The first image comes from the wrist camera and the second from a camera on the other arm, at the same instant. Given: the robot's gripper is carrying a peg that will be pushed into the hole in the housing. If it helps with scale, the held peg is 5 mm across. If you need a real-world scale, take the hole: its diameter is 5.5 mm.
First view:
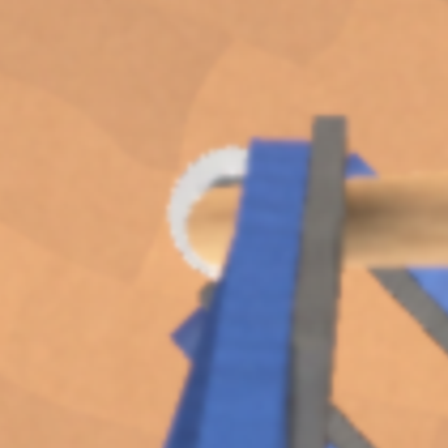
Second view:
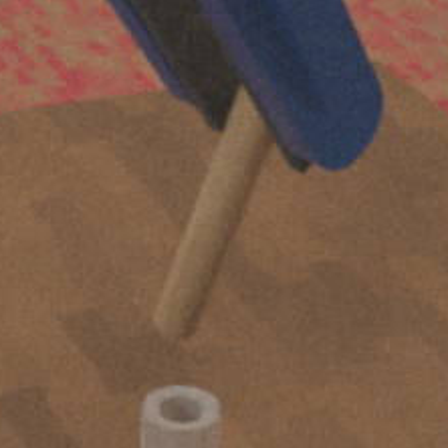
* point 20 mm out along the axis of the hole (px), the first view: (215, 196)
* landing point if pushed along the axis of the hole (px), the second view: (171, 412)
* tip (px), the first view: (222, 226)
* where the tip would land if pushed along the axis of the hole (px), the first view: (232, 235)
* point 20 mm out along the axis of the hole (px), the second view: (187, 255)
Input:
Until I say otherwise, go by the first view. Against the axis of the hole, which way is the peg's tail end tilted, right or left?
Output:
right
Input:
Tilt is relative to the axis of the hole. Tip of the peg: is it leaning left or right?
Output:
Left.
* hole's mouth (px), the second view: (181, 407)
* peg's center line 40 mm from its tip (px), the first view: (444, 219)
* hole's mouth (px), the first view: (233, 213)
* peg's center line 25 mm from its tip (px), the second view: (239, 161)
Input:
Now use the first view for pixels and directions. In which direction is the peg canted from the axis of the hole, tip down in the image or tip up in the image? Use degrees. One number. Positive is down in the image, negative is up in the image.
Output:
-2
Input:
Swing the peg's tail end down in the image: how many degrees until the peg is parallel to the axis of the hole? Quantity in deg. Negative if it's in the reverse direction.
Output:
-2
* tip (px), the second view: (175, 322)
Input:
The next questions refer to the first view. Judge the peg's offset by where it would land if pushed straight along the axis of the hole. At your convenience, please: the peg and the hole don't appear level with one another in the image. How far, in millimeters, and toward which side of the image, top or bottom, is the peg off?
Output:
Toward the bottom, 1 mm
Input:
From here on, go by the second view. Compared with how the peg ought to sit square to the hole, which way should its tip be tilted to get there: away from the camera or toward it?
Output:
Toward it
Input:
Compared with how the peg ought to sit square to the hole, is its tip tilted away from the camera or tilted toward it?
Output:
Away from the camera
